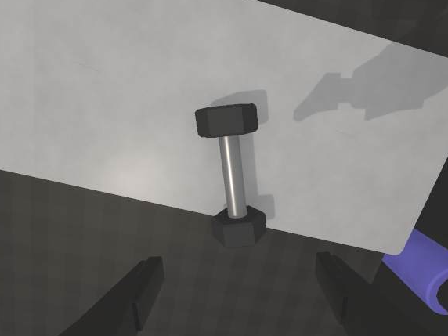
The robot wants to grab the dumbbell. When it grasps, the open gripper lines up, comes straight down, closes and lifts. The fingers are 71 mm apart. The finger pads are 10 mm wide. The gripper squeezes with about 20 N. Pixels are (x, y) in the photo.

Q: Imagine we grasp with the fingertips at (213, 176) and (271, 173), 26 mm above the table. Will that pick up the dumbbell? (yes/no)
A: yes
